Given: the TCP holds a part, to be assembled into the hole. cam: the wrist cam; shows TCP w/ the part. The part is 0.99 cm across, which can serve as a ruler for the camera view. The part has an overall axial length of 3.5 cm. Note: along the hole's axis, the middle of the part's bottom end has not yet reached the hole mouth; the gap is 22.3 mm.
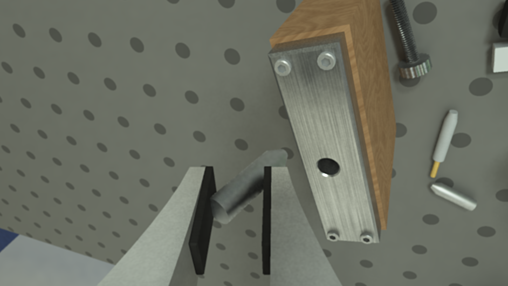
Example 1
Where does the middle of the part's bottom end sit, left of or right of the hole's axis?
left
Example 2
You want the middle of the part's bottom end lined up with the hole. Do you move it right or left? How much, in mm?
right, 19 mm
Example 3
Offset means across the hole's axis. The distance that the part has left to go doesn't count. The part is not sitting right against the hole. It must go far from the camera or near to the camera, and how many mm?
Far from the camera, by 19 mm.
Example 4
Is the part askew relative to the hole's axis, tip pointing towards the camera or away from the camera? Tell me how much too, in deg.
towards, 4°
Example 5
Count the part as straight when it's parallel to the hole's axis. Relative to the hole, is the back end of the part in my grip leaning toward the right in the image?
No
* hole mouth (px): [327, 167]
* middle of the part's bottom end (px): [283, 153]
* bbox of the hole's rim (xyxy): [317, 158, 339, 175]
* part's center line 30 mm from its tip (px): [228, 201]
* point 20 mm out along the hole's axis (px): [318, 199]
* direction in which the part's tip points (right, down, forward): [0.61, -0.49, 0.62]
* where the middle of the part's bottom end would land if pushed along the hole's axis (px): [298, 121]
